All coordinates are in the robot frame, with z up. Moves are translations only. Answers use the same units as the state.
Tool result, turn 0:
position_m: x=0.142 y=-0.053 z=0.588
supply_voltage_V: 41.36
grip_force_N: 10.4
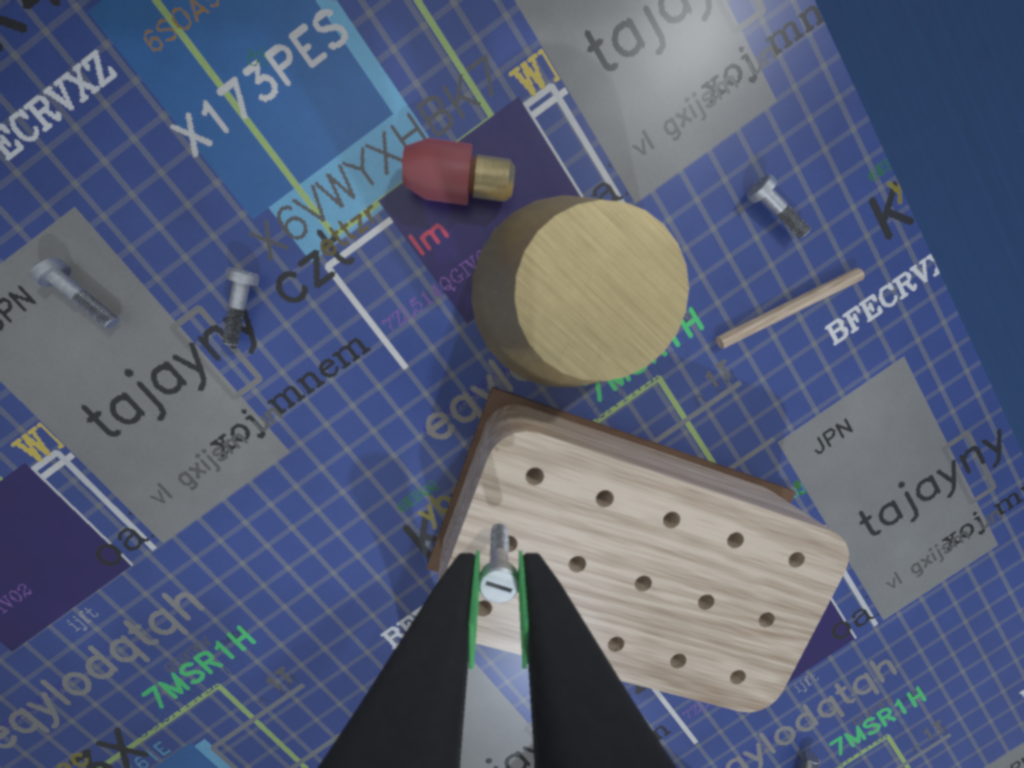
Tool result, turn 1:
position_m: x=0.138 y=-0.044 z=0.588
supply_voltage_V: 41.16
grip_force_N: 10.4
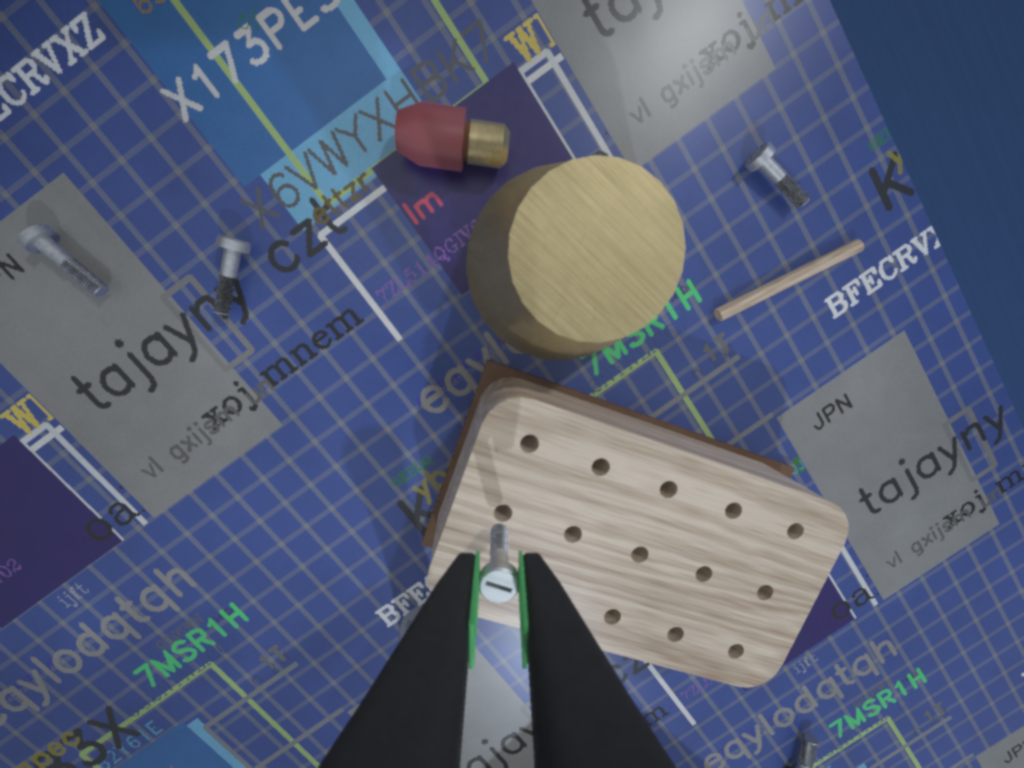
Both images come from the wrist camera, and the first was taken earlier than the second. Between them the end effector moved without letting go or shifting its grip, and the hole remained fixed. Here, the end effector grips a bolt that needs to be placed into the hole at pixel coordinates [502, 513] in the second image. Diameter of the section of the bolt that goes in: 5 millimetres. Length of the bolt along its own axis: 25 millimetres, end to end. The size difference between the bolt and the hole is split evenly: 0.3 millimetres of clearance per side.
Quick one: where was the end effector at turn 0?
x=0.142 y=-0.053 z=0.588
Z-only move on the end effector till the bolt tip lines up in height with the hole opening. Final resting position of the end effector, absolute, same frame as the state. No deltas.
x=0.138 y=-0.044 z=0.582
